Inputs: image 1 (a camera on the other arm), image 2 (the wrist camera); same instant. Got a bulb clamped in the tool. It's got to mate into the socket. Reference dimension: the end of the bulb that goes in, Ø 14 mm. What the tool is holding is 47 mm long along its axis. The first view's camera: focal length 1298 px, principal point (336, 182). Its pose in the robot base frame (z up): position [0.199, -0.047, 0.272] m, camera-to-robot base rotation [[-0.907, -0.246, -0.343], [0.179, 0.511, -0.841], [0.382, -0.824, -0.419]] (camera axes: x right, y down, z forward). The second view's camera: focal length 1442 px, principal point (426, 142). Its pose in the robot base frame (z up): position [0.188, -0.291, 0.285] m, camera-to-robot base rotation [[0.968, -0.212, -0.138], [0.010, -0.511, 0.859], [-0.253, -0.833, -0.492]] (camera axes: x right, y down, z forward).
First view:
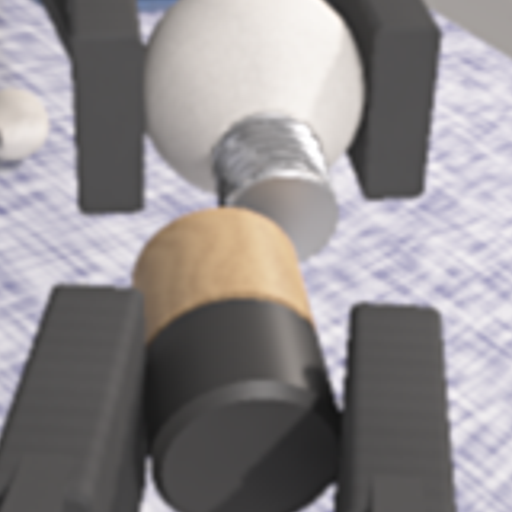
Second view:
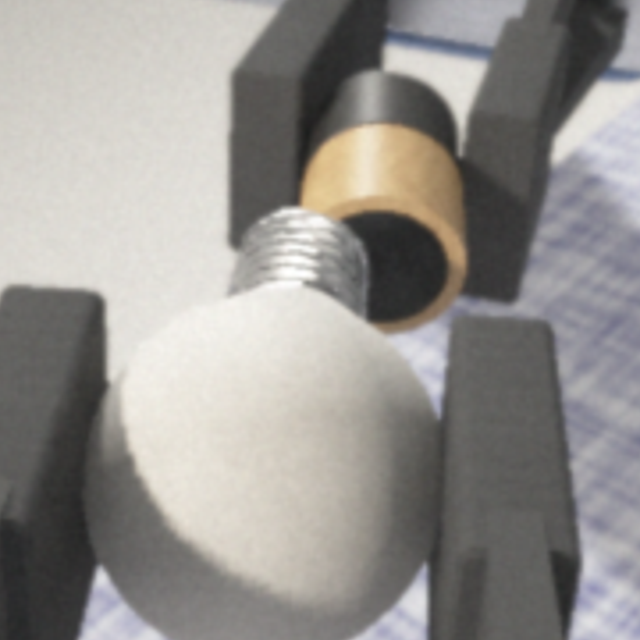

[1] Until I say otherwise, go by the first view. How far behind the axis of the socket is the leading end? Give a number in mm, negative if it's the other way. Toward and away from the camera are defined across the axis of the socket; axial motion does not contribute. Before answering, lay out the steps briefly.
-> The first view: leading end at (282, 222), socket at (215, 277)
The second view: leading end at (302, 264), socket at (379, 267)
Let g be the gap along the axis, d the offset away from the first view's camera, and s the offset to the right in the first view
s ≈ 8.7 mm
In the first view it looks 4.7 mm out along the axis: 0.59 g - 0.8 d + 0.04 s = 4.7
In the second view it looks -0.1 mm out along the axis: 0.57 g + 0.79 d - 0.2 s = -0.1
Solving: g = 5.2 mm, d = -1.6 mm
Final answer: -1.6

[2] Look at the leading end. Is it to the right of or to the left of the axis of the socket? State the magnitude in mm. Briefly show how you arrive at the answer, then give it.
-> Leading end at (282, 222), socket at (215, 277)
Gap along the axis ≈ 5.2 mm
Pushed straight in, it lands at (289, 247)
Its miss has a component of 78.7 px to the right
Scale that way ≈ 9.07 px/mm
Offset = 78.7 / 9.07 = 8.7 mm
Final answer: 8.7 mm right

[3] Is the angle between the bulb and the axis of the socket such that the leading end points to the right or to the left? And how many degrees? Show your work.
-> Leading end at (282, 222)
30 mm back along its center line: (251, 94)
If it were straight, that would be at (247, 98)
The difference has a component of 5.5 px to the right
At about 7.53 px/mm, that's 5.5 / 7.53 = 0.7 mm
Its back end leans asin(0.7 / 30) = 1° that way, so its leading end points to the left
Final answer: 1° left
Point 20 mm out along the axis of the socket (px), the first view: (197, 183)
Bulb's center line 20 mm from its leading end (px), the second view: (281, 386)
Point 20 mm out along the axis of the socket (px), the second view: (374, 388)
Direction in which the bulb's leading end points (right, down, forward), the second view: [0.02, -0.48, 0.88]
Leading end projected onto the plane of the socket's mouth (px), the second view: (305, 236)

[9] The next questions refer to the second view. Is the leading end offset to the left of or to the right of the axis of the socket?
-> Left

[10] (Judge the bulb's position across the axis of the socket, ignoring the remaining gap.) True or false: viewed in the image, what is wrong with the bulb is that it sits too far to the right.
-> False

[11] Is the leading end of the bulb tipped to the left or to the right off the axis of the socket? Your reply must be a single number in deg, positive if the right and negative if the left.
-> 1

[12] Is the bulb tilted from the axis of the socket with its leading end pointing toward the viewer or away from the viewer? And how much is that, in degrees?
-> 1° away
